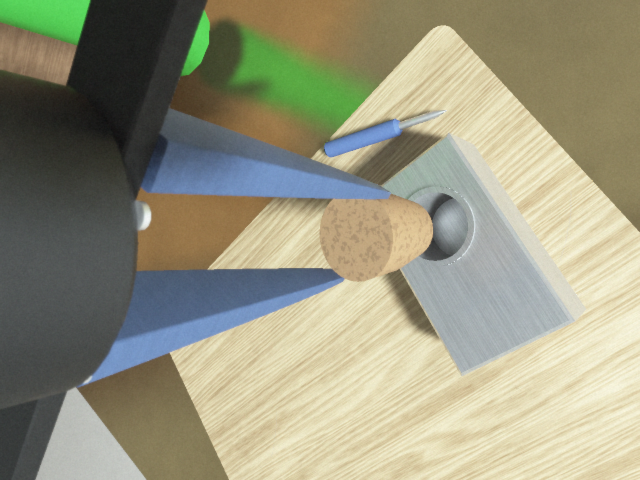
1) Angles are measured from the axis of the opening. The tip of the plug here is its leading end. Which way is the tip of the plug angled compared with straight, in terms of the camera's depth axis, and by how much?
Toward the camera, 6.5°

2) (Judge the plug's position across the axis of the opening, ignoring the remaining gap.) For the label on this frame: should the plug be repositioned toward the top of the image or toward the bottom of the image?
Top

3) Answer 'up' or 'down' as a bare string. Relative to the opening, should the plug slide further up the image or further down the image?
up

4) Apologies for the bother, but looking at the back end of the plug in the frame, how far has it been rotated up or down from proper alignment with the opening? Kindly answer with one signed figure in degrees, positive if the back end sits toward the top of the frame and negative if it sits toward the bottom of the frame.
-4.3°

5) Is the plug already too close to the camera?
No

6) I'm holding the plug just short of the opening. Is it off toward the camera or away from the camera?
It's off away from the camera.

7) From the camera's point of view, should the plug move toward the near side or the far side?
Toward the near side.
